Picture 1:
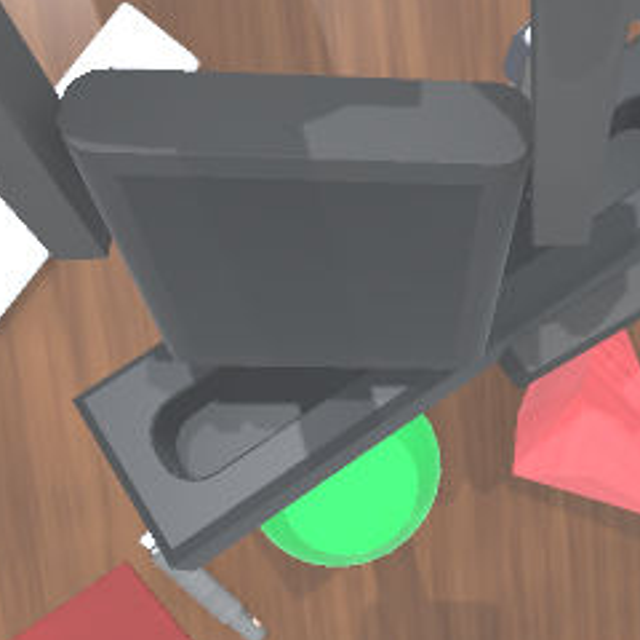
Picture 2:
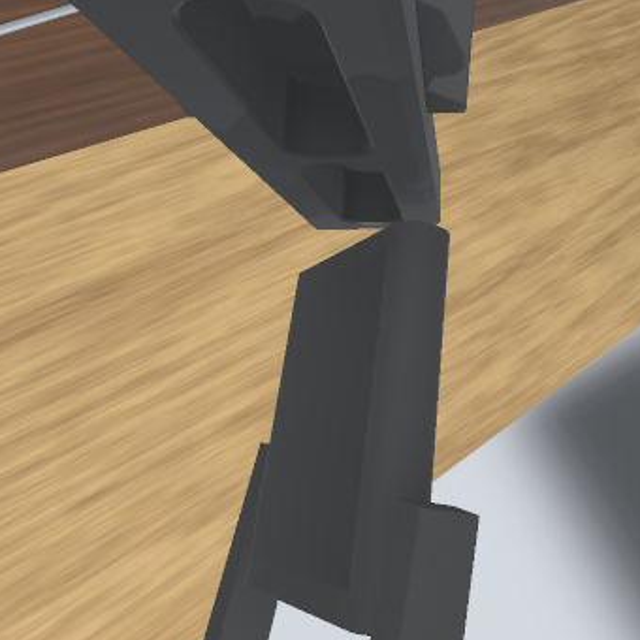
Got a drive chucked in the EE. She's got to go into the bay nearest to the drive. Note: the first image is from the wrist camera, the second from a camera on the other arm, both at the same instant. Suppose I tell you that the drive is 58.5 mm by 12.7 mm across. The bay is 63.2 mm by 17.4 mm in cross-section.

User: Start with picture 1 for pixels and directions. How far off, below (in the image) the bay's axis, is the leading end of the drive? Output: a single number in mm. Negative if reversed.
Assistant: -1.8
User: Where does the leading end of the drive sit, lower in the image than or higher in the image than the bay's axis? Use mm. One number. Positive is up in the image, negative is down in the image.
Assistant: +1.8
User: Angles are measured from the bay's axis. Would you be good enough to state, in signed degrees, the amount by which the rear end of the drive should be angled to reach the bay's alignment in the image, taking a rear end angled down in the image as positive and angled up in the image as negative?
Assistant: +8.6°
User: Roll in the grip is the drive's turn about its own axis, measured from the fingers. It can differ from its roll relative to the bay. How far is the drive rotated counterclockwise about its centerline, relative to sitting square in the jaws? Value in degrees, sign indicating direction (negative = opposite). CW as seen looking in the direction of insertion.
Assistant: +0.7
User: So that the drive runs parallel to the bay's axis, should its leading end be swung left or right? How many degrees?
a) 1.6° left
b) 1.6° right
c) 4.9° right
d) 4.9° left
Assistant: c
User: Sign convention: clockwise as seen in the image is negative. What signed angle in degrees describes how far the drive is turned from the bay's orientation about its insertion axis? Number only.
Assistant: -34.5
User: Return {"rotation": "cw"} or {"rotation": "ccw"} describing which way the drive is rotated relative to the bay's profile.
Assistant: {"rotation": "cw"}
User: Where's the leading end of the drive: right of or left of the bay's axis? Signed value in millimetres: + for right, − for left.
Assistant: +8.3
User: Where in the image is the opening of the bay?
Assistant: [298, 365]
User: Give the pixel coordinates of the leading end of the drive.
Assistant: [328, 336]
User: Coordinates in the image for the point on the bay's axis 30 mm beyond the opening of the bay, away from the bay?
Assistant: [267, 323]
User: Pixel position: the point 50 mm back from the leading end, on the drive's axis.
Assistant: [310, 189]
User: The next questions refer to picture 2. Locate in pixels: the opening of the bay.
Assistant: [359, 199]
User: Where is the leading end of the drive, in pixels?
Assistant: [366, 256]
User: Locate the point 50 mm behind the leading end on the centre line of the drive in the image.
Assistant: [334, 501]
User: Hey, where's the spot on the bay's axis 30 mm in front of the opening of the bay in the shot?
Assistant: [354, 323]
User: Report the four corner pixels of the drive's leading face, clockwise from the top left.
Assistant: [292, 275], [405, 216], [459, 232], [337, 285]
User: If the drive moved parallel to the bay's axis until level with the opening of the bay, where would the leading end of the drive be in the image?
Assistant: [368, 191]
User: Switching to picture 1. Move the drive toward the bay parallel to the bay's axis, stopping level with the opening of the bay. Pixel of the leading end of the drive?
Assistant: [339, 356]
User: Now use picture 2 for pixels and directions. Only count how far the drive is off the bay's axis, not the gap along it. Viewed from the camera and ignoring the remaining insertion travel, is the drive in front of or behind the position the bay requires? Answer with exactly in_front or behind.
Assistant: in_front
